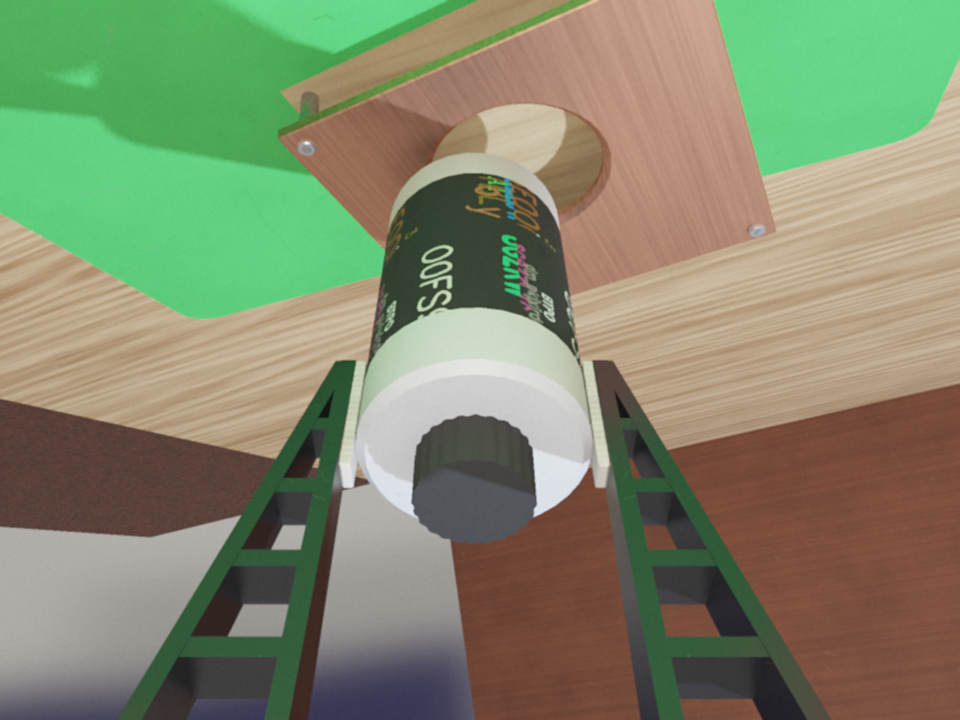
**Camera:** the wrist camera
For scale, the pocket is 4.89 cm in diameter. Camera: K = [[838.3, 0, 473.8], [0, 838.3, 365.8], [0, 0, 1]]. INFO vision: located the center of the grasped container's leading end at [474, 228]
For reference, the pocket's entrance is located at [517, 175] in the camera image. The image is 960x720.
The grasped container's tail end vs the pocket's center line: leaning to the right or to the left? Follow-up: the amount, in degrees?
Left, 1°
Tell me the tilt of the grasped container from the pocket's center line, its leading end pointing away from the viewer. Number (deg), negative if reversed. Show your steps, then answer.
If it were straight, the grasped container would be seen about 50° from end-on
It's seen about 30° from end-on
Its tail end leans 50 - 30 = 20° toward the viewer, so its leading end points away from the viewer
Answer: 20
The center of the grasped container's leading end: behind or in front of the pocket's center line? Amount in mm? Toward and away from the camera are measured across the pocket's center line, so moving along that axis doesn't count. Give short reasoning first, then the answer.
Leading end at [474, 228], pocket at [517, 175]
Gap along the axis ≈ 11.5 mm
Pushed straight in, it lands at [472, 197]
Its miss has a component of 18.0 px away from the viewer
Scale that way ≈ 2.4 px/mm
Offset = 18.0 / 2.4 = 7.5 mm
Answer: Behind, 7.5 mm
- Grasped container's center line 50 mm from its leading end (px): [474, 334]
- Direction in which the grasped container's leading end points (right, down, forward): [0.00, -0.63, 0.77]
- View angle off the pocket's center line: 47°
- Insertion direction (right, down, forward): [-0.05, -0.86, 0.50]
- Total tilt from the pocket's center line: 21°
